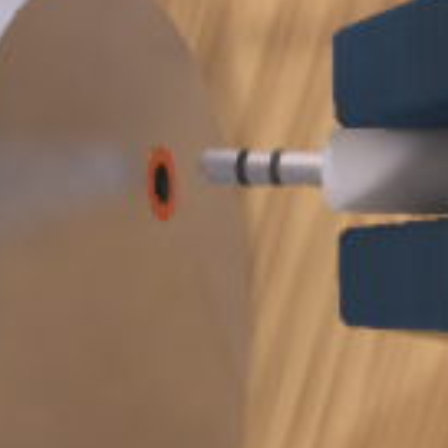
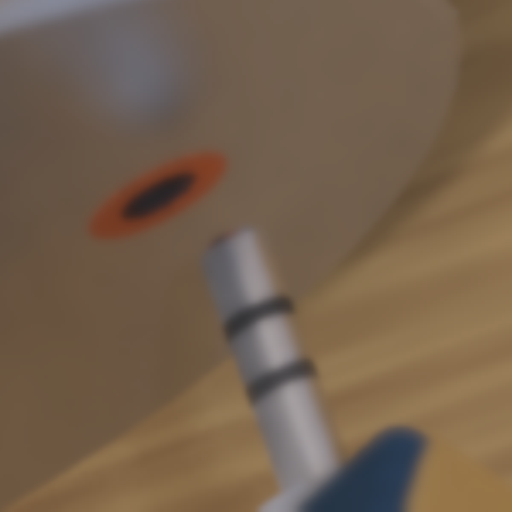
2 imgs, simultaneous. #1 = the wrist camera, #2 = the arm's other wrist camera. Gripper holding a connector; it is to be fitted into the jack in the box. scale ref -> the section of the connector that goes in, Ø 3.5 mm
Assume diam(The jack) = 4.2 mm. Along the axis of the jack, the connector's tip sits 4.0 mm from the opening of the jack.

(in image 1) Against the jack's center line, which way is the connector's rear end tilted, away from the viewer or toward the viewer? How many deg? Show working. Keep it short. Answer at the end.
If it were straight, the connector would be seen about 69° from end-on
It's seen about 65° from end-on
Its rear end leans 69 - 65 = 4° toward the viewer, so its tip points away from the viewer
So: toward, 4°
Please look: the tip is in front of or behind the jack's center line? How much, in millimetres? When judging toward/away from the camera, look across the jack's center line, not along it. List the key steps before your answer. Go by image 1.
Image 1: tip at (204, 166), jack at (162, 183)
Image 2: tip at (230, 239), jack at (158, 195)
Let g be the gap along the axis, d the offset away from image 1's camera, and s the offset downward in image 1
s ≈ -1.5 mm
In image 1 it looks 4.3 mm out along the axis: 0.92 g + 0.39 d = 4.3
In image 2 it looks 2.2 mm across the axis (right is positive): 0.73 d - 0.68 s = 2.2
Solving: g = 4.0 mm, d = 1.6 mm
So: behind, 1.6 mm
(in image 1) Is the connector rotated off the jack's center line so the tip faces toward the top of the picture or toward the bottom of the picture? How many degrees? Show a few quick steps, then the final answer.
Tip at (204, 166)
20 mm back along its center line: (397, 170)
If it were straight, that would be at (401, 154)
The difference has a component of 15.3 px toward the bottom of the picture
At about 10.66 px/mm, that's 15.3 / 10.66 = 1.4 mm
Its rear end leans asin(1.4 / 20) = 4° that way, so its tip points toward the top of the picture
So: up, 4°
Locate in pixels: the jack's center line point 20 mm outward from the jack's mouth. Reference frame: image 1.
(356, 173)
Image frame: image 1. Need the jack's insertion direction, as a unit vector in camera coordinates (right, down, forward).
[-0.94, 0.02, 0.35]
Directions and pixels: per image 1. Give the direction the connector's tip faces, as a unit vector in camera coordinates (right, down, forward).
[-0.91, -0.06, 0.41]
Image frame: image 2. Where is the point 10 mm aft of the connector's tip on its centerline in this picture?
(294, 418)
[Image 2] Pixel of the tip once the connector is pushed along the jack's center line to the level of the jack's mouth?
(197, 174)
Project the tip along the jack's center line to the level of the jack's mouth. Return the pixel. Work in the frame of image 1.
(167, 168)
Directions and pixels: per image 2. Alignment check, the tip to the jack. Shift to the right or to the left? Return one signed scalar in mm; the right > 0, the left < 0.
-2.2
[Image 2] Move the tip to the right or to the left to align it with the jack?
left
